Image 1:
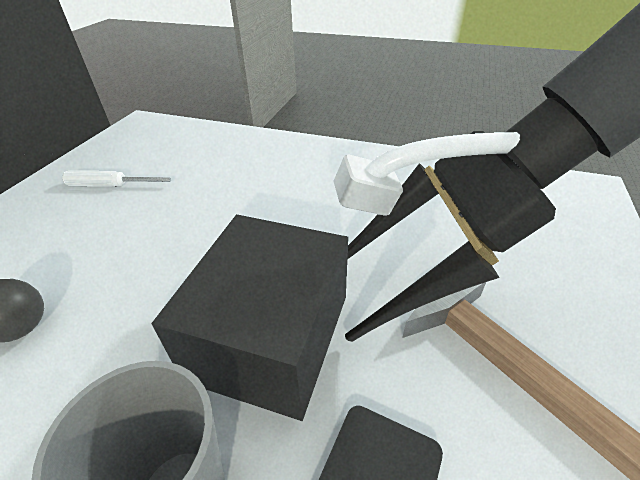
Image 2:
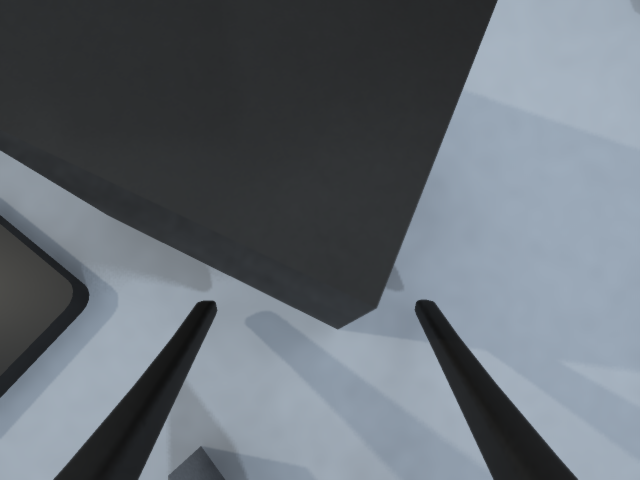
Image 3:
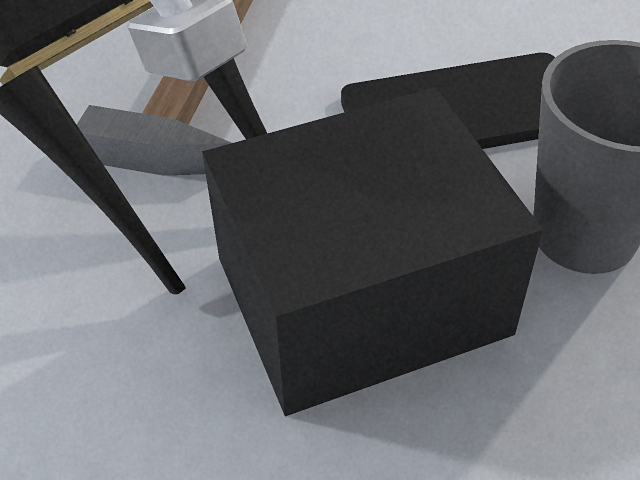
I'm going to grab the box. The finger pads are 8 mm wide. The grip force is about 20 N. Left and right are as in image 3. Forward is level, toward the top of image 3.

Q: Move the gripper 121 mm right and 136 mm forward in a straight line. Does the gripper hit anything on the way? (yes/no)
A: yes
